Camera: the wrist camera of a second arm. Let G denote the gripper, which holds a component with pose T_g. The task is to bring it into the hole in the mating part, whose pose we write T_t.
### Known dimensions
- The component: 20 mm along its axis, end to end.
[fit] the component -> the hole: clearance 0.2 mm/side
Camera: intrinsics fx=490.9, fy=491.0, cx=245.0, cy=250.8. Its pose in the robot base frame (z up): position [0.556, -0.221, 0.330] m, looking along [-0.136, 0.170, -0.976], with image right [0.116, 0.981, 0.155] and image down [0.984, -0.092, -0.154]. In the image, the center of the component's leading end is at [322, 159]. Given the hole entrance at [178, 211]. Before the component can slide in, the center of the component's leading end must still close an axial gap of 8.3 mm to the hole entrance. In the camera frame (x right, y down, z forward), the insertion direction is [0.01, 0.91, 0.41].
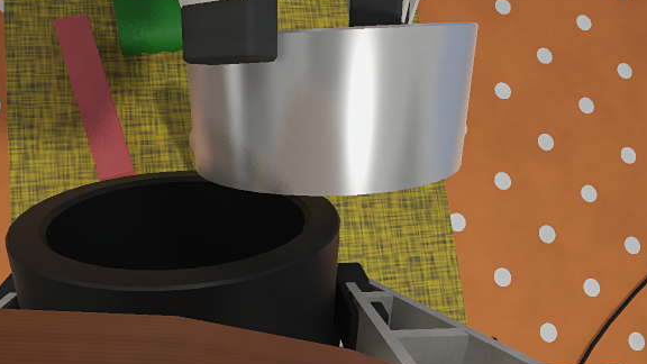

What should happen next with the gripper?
Shift the component 25.1 mm to the left and 2.6 mm nearer to the camera. Then guide it straight in.
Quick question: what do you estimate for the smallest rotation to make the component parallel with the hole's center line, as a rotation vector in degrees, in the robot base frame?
[-1, 2, -1]
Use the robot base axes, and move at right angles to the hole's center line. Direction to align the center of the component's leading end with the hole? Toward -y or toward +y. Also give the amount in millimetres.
25.1 mm -y
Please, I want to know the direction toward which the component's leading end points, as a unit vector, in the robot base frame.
[0.86, 0.03, -0.51]
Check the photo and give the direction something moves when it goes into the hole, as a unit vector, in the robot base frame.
[0.84, 0.00, -0.54]
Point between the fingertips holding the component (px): [320, 69]
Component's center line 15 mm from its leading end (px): [324, 66]
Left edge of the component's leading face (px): [196, 165]
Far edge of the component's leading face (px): [308, 137]
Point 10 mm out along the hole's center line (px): [174, 154]
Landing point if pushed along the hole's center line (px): [320, 205]
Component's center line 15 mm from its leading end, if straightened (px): [327, 66]
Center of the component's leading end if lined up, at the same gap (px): [175, 164]
